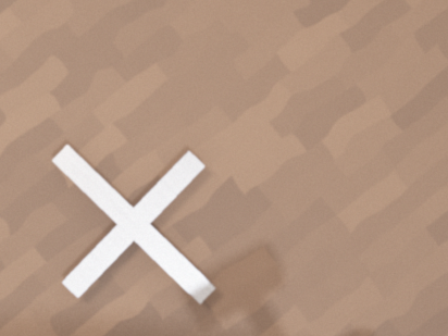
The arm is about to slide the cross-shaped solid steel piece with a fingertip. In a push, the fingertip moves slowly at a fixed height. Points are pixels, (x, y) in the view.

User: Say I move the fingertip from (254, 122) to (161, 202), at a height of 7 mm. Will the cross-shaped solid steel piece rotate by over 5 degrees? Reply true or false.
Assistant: false
